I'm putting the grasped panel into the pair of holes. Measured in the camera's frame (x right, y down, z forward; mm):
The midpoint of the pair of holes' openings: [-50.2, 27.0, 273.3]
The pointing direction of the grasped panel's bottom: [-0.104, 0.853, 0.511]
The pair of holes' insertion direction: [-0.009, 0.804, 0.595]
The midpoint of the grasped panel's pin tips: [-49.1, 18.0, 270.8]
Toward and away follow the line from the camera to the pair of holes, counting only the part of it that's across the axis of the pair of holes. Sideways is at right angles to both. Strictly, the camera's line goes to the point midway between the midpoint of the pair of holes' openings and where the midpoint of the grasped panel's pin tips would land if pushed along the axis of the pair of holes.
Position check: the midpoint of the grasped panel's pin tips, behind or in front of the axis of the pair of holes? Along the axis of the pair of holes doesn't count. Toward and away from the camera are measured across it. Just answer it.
Behind

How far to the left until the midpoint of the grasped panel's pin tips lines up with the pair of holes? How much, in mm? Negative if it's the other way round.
2

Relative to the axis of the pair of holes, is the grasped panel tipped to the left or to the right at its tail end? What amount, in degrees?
Right, 7°

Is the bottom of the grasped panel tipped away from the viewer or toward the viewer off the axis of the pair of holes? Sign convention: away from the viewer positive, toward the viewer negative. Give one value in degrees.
-4
